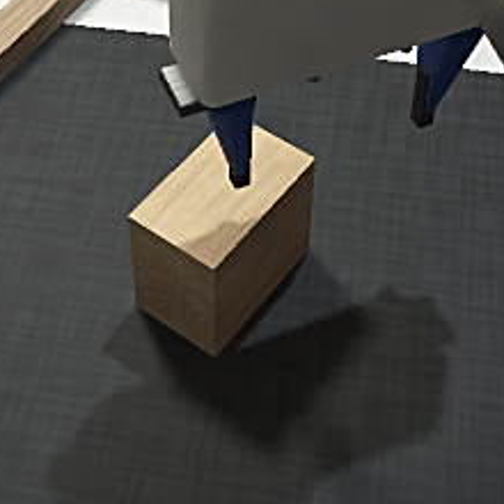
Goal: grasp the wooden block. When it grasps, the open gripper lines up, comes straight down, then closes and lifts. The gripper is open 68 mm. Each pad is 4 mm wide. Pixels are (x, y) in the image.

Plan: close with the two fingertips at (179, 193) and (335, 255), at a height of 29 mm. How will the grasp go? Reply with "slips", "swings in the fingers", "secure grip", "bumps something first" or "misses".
secure grip
